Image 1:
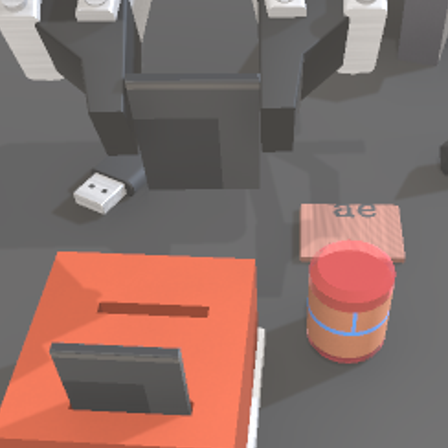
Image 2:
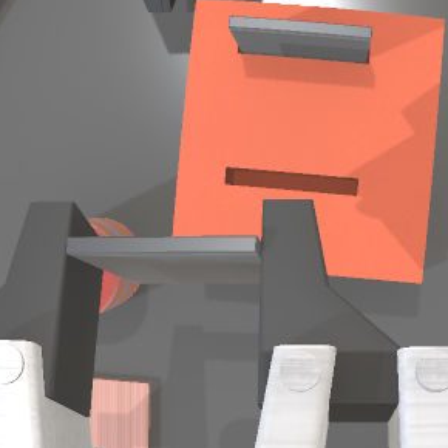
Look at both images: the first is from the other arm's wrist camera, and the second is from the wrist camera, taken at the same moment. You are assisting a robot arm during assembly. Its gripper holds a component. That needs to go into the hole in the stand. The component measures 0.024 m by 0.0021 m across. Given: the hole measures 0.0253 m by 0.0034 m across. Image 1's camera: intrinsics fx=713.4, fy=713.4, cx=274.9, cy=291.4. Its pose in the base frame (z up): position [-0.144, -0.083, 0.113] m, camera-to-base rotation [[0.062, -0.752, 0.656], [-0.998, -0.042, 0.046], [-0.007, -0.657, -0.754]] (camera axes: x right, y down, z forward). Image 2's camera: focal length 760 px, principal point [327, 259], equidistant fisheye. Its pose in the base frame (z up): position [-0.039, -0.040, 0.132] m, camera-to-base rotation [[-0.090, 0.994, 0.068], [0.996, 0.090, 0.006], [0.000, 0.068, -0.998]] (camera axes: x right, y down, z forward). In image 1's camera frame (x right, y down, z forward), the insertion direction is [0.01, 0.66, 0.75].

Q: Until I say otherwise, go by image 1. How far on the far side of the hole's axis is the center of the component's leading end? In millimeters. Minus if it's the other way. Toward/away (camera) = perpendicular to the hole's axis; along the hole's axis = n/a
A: 13.7
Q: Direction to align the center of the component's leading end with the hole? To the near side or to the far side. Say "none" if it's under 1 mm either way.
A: near side
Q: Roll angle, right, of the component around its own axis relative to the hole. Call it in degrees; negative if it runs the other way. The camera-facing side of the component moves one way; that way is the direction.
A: 5
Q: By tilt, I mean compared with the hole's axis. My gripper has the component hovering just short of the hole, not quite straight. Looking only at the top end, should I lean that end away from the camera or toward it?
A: Away from the camera.
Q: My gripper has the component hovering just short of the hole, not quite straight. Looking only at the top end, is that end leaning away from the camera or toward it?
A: Toward the camera.
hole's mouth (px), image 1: [153, 309]
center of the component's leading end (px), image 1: [204, 186]
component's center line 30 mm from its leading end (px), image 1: [193, 85]
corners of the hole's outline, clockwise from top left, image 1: [99, 301], [209, 306], [207, 317], [96, 313]
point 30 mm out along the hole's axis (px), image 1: [132, 211]
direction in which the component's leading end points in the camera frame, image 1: [-0.02, 0.48, 0.88]
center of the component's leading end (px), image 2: [205, 277]
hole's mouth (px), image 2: [291, 181]
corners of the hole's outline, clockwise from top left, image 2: [226, 166], [358, 178], [357, 196], [224, 184]
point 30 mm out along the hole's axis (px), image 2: [281, 174]
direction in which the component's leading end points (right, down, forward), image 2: [0.02, 0.15, 0.99]
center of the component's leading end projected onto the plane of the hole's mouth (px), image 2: [224, 266]
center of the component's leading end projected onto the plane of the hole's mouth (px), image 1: [211, 256]
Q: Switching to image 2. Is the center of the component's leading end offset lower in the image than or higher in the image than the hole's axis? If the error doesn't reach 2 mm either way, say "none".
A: lower
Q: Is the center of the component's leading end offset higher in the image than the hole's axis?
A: no
